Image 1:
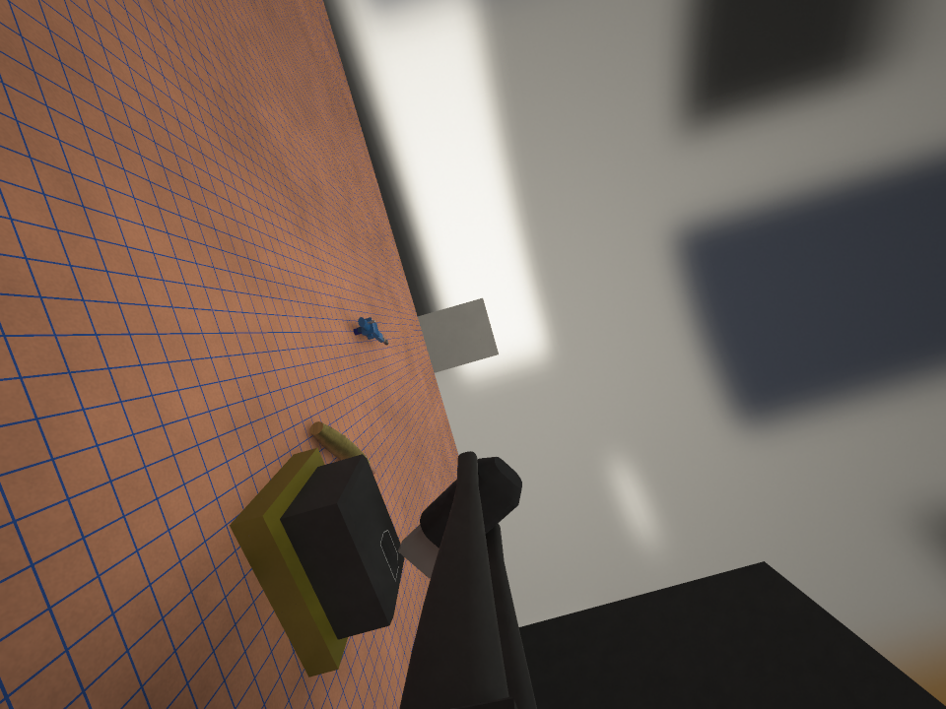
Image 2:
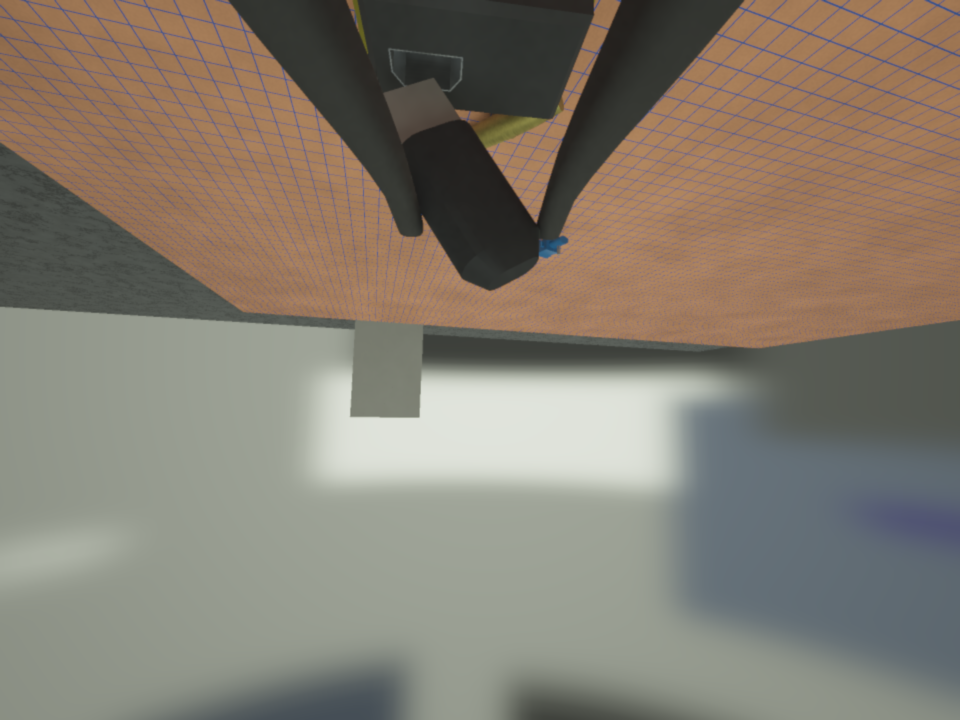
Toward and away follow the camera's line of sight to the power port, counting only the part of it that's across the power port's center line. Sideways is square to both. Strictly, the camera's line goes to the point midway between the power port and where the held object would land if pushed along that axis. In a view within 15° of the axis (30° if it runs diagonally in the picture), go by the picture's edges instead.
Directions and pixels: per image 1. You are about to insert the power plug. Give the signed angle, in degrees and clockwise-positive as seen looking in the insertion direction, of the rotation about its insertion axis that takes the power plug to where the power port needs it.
-6°
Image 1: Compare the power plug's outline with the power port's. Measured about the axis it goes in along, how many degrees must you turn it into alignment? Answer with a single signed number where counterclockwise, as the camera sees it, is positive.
+6 degrees
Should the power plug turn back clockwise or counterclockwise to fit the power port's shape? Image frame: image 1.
counterclockwise
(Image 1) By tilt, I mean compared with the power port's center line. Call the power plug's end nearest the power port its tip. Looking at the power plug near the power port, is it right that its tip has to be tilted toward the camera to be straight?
Yes
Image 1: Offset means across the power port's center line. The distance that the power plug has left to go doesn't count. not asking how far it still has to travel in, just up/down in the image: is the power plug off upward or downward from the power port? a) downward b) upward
a
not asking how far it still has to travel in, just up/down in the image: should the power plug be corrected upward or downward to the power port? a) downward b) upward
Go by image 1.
b
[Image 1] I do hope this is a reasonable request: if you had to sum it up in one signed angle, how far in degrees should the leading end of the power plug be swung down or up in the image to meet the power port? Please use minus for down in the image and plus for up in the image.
+21°
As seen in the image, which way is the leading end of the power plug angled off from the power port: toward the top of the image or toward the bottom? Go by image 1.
bottom
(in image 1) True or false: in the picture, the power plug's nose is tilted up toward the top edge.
False
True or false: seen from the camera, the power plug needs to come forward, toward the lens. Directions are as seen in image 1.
True
